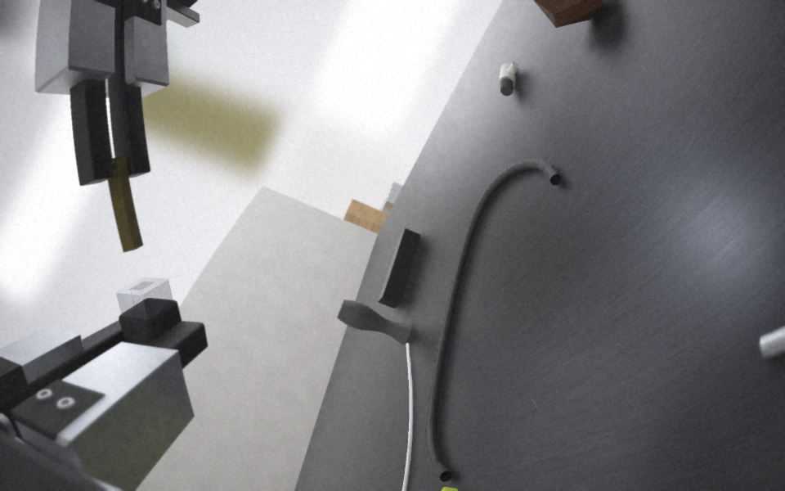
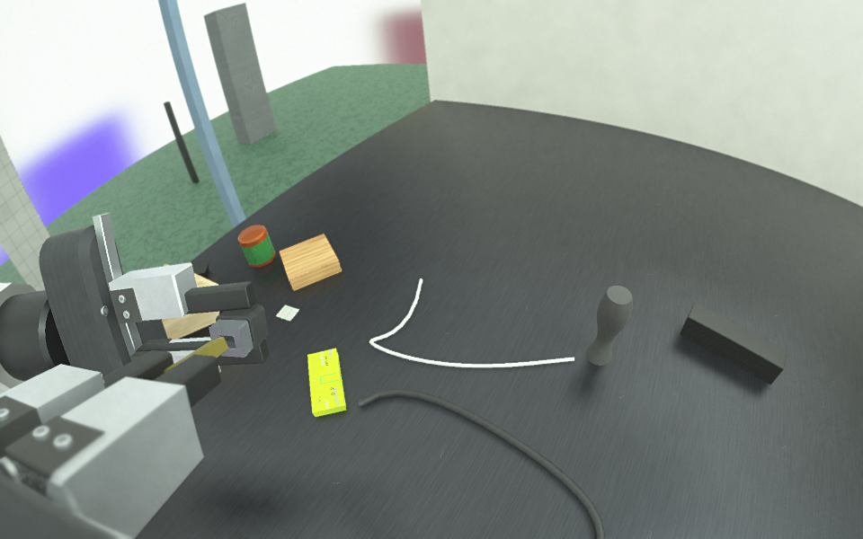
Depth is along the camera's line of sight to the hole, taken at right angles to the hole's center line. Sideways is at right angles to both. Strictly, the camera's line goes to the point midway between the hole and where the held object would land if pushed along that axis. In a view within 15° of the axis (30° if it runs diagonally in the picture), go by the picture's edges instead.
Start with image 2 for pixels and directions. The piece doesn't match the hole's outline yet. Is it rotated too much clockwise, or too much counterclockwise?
It's rotated too much counterclockwise.

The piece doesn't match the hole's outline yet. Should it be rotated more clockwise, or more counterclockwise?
It should be rotated more clockwise.

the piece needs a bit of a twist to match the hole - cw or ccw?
cw

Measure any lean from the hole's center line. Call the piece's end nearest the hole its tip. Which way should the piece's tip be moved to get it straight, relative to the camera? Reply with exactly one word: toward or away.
toward

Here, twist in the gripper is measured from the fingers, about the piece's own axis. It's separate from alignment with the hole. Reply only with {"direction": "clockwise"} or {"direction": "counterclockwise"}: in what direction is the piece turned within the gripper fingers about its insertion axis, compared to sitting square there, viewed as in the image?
{"direction": "counterclockwise"}

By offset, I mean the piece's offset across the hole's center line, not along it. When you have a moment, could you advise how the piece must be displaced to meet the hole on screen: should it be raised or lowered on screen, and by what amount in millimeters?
Lowered, 1 mm

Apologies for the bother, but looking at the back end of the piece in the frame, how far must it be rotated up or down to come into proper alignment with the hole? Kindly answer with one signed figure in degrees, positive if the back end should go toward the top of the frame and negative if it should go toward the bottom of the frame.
-6°

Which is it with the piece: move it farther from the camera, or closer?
Move it farther from the camera, 6 mm.

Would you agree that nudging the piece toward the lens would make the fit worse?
Yes
